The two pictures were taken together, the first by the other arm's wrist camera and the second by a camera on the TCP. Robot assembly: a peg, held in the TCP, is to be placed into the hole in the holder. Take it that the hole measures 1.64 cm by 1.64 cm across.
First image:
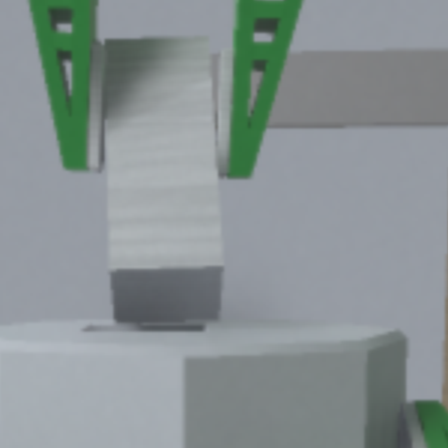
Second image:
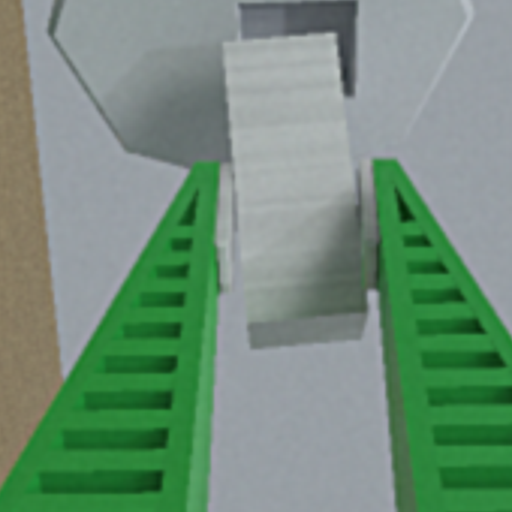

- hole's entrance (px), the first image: (146, 327)
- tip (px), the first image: (166, 296)
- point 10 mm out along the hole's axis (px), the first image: (146, 254)
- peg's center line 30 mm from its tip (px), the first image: (159, 118)
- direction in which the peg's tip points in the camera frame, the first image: [0.04, 0.92, -0.39]
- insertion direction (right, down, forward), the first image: [0.00, 0.99, 0.15]
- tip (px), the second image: (279, 62)
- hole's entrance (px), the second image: (298, 53)
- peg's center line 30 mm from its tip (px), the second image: (300, 268)
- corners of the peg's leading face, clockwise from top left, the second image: (223, 42), (335, 33), (330, 81), (227, 90)
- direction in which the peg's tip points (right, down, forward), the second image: [-0.09, -0.93, 0.34]
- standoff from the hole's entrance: 4.3 mm
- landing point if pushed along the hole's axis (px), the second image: (277, 46)
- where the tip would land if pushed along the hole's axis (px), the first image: (166, 327)

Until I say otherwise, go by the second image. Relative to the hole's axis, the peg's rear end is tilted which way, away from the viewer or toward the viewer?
away

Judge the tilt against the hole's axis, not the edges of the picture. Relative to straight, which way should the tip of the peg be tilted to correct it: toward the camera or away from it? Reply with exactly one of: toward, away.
away

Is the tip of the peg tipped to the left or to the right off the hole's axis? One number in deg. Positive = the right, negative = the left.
0

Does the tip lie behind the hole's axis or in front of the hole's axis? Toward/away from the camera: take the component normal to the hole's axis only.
in front

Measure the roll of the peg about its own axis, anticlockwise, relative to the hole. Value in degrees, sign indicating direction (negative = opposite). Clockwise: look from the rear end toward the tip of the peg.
1

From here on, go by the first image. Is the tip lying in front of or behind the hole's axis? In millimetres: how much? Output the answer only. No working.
in front, 1.3 mm

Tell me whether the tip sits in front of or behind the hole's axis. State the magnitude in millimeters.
in front, 1.3 mm
